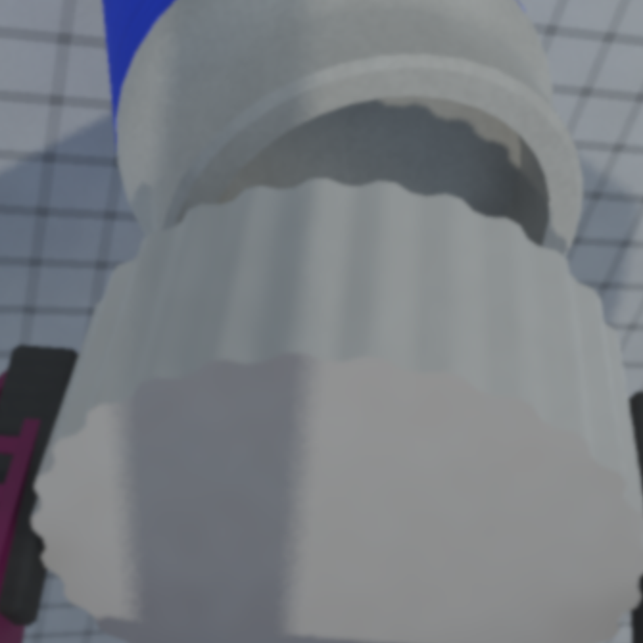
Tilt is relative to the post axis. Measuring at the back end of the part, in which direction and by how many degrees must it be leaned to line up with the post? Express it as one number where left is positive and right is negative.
-16°
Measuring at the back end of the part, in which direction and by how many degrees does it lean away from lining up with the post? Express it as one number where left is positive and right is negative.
+16°
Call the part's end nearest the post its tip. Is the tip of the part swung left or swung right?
It's swung right.
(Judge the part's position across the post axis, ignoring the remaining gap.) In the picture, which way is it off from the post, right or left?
left
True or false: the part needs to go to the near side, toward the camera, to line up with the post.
True
